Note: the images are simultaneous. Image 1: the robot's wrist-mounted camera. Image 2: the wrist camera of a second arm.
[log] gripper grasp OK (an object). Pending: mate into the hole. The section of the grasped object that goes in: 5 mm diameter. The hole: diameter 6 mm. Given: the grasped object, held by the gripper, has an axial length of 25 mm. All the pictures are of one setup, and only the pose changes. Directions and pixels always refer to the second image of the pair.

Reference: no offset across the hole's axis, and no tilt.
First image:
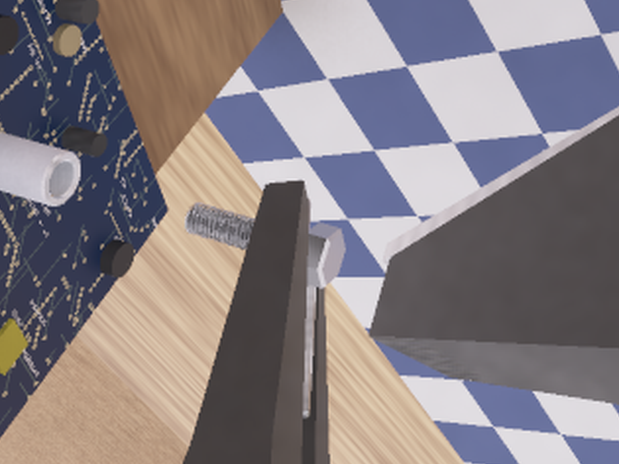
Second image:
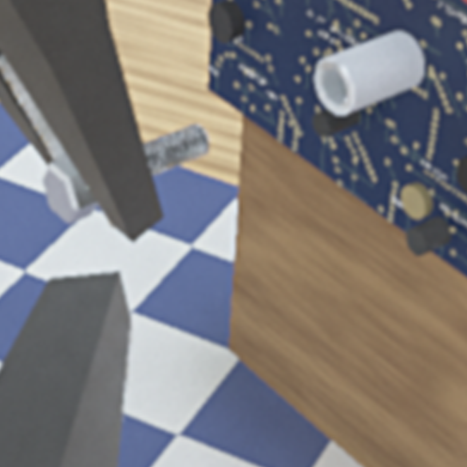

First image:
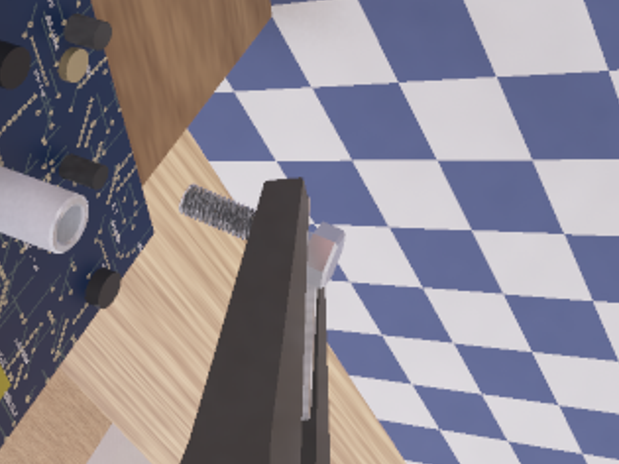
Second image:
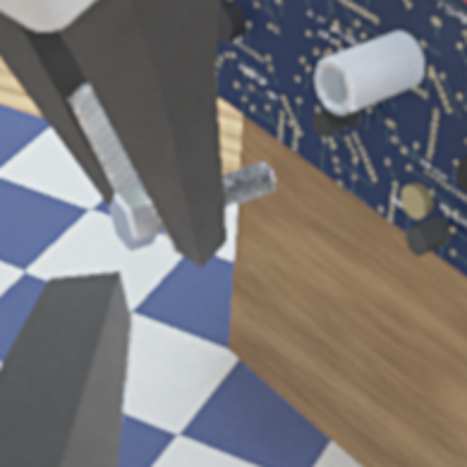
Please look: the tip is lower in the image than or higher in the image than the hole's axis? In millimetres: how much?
9.1 mm lower

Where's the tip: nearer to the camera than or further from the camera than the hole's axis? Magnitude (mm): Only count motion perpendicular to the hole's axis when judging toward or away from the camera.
2.5 mm further
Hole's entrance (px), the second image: (332, 87)
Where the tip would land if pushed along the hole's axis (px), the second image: (345, 144)

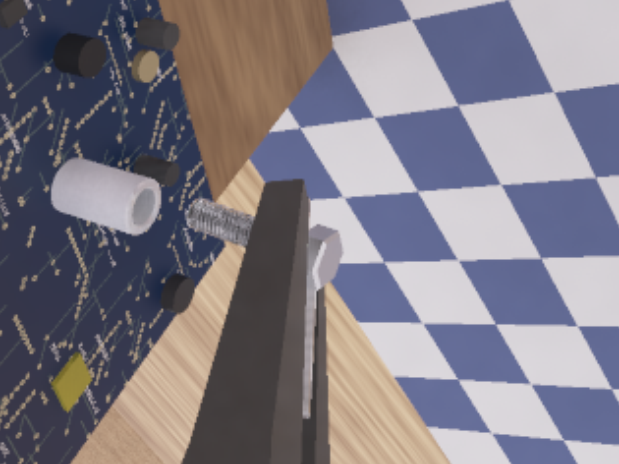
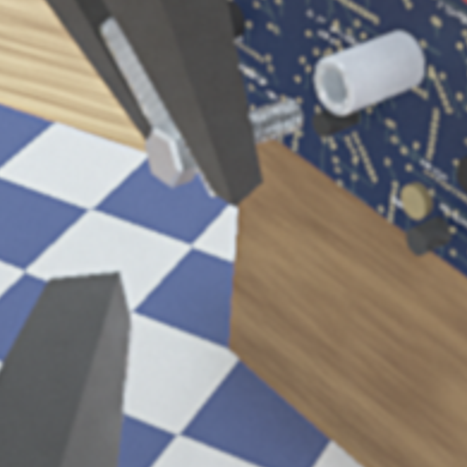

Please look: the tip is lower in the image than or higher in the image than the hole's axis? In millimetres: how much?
1.7 mm lower

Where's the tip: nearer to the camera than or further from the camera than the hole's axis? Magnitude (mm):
1.8 mm nearer
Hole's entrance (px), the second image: (332, 87)
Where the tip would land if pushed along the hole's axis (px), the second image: (343, 94)

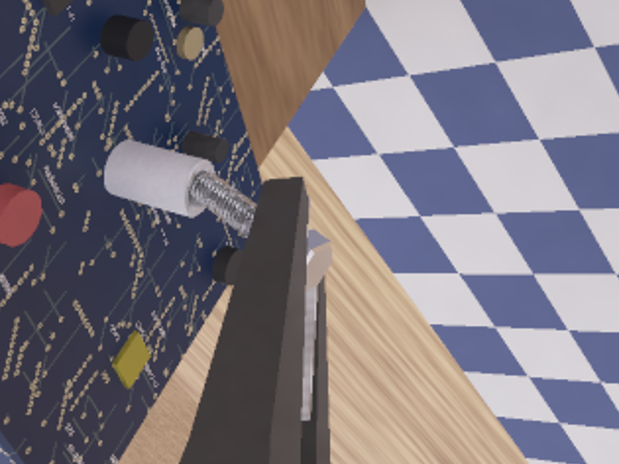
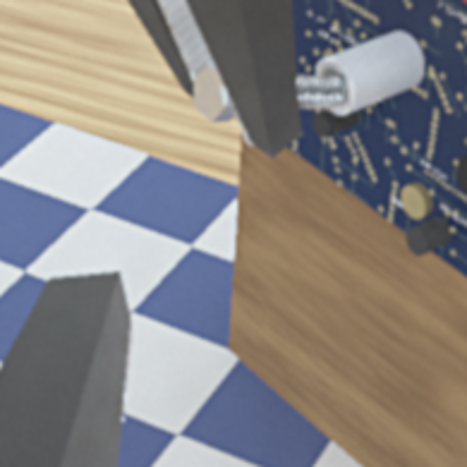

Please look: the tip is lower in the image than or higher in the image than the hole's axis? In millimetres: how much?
0.9 mm lower

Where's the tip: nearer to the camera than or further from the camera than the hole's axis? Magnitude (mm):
1.1 mm nearer
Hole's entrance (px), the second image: (332, 87)
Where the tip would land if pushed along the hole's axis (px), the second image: (339, 91)

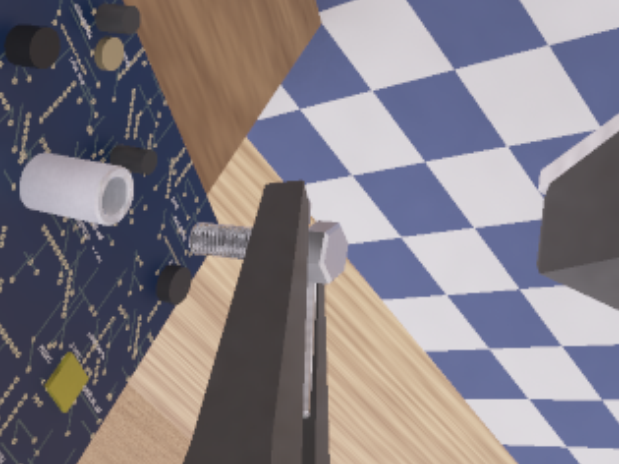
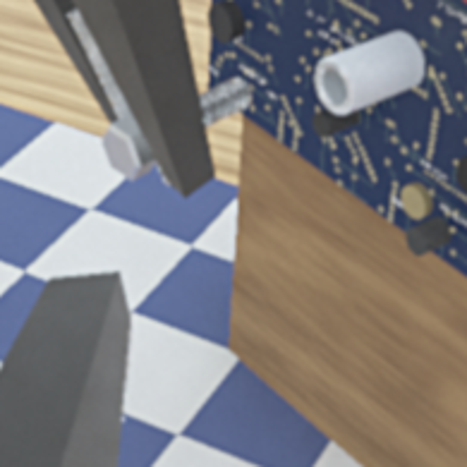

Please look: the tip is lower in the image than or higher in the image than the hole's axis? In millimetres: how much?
4.3 mm higher

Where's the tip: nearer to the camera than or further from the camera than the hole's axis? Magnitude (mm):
6.5 mm further
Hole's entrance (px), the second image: (332, 87)
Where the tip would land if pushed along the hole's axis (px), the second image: (300, 70)
